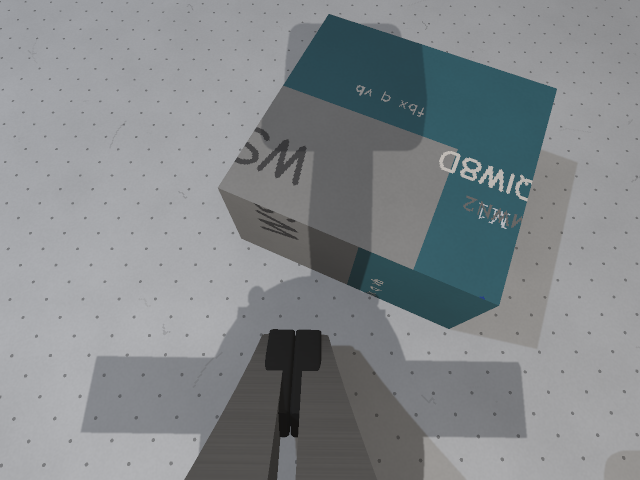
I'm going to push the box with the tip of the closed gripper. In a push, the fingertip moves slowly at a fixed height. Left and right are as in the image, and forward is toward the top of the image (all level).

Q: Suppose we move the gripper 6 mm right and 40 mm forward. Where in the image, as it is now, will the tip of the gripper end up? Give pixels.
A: (316, 215)

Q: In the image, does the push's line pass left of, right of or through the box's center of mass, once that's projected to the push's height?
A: Left of it

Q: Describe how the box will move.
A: It slides, and turns clockwise by about 10° (seen from above).

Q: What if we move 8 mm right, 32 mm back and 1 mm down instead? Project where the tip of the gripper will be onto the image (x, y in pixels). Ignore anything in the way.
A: (324, 469)

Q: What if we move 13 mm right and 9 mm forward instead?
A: (341, 310)
